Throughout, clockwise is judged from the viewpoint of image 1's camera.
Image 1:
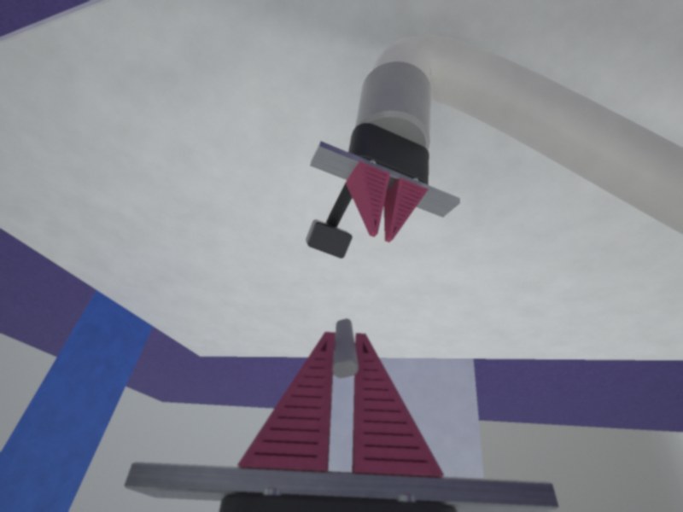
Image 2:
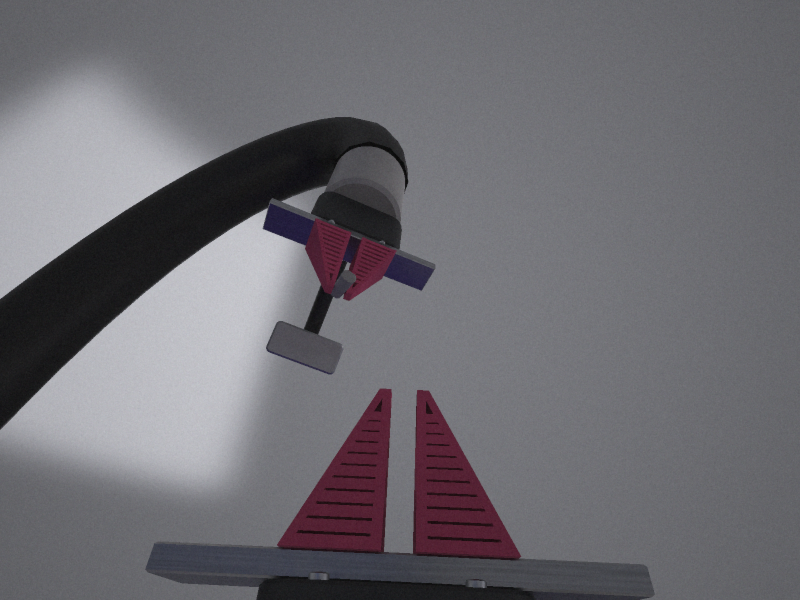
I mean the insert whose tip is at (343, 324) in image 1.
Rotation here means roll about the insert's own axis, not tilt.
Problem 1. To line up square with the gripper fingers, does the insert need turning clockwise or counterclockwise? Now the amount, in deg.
15.7° clockwise
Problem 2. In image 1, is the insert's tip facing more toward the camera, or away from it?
away
